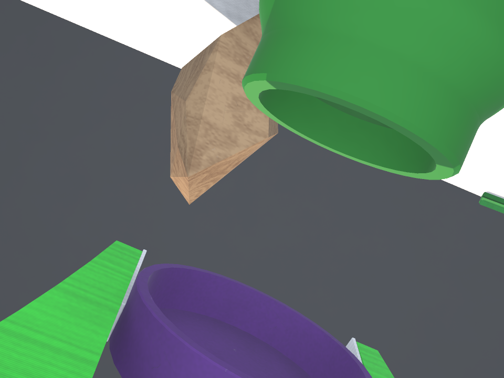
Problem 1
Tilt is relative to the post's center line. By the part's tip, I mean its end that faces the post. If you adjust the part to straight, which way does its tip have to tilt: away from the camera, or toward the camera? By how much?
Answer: Away from the camera, 7 degrees
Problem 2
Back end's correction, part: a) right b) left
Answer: a
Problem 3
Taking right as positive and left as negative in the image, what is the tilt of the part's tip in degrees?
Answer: 2°
